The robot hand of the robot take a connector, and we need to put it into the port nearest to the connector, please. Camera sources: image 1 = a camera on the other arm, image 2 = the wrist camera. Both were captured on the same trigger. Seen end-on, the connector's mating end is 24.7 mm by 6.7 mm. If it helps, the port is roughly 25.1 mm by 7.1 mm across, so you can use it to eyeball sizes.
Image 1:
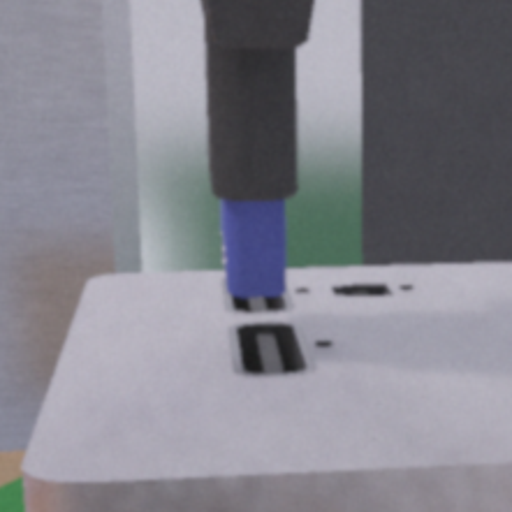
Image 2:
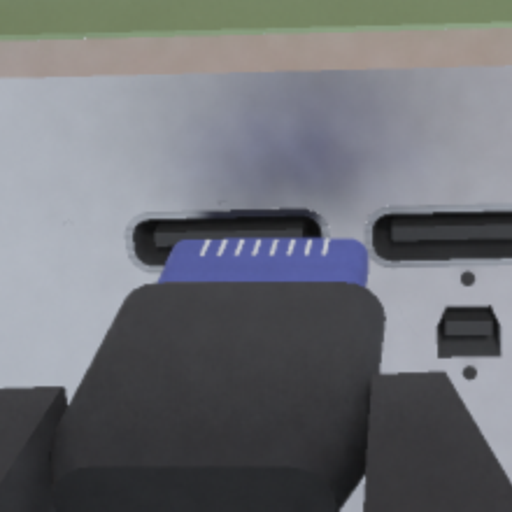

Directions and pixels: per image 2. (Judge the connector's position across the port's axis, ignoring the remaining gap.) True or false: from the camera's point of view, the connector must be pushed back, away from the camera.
True
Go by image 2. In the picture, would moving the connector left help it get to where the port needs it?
Yes
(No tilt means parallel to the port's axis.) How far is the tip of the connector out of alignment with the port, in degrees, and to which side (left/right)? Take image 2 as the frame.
1.6 degrees, right
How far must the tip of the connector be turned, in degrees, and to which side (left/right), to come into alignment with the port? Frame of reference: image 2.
1.6 degrees, left
